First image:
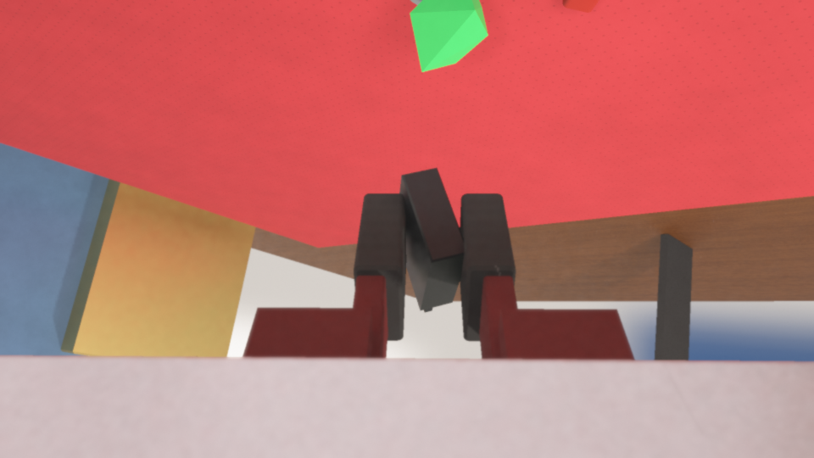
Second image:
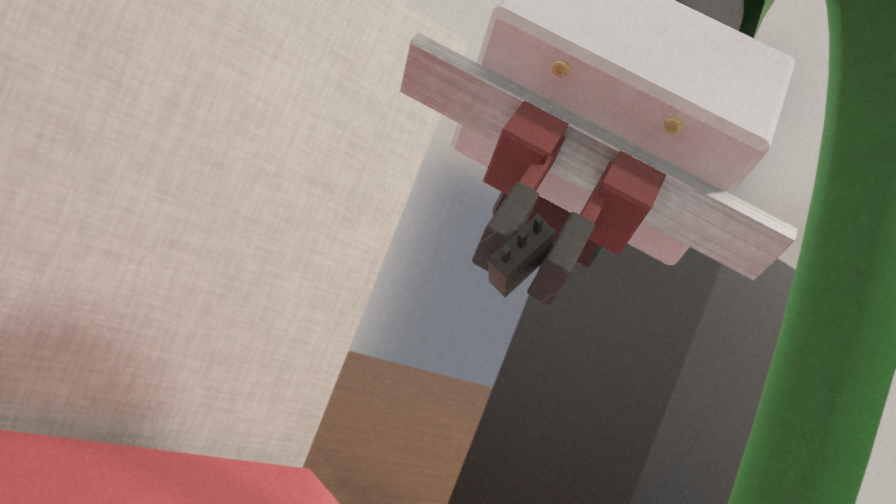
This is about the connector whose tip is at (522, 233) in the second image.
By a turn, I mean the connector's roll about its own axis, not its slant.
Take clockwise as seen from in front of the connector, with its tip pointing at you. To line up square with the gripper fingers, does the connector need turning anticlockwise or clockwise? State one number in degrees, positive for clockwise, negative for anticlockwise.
-17

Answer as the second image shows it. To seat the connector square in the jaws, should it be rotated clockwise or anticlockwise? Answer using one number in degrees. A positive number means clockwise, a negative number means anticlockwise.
-17

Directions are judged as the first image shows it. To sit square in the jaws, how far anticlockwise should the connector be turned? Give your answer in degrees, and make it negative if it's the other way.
-17

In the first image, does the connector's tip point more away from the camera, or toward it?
away
